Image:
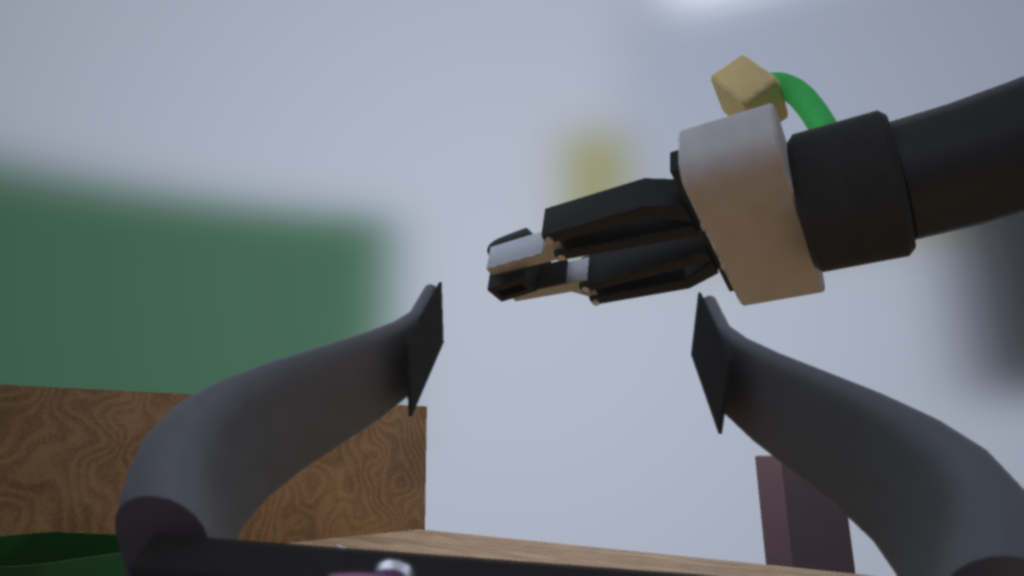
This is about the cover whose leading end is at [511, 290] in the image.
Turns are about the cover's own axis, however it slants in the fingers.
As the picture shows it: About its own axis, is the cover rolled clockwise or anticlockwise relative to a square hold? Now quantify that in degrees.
6 deg anticlockwise
